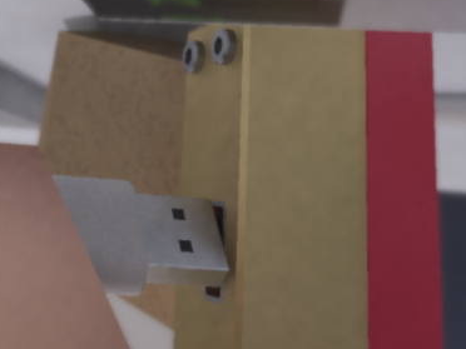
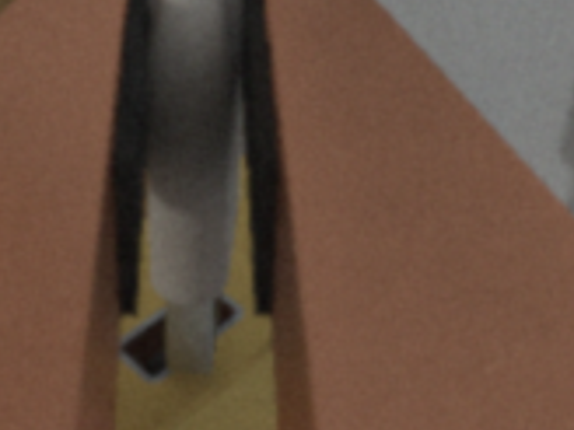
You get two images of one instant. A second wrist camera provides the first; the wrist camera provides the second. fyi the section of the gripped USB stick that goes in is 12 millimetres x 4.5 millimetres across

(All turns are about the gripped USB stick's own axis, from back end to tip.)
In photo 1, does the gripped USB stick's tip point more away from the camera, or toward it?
away
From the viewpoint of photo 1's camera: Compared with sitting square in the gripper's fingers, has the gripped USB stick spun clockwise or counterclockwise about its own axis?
clockwise
